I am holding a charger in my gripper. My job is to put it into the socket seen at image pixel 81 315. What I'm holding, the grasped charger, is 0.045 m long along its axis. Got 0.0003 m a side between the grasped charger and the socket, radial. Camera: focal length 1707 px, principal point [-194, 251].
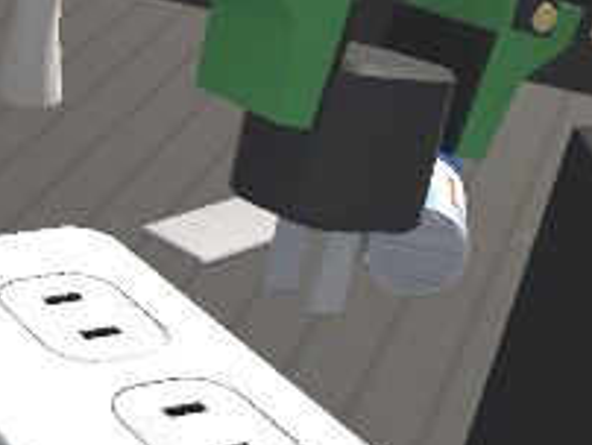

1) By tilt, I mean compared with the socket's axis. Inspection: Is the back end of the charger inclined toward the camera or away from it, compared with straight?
The back end is inclined 12.1° away from the camera.
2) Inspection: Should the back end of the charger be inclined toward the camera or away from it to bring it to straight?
The back end should be inclined 12.1° toward the camera.
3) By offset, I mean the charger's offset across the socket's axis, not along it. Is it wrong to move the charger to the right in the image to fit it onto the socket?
Yes
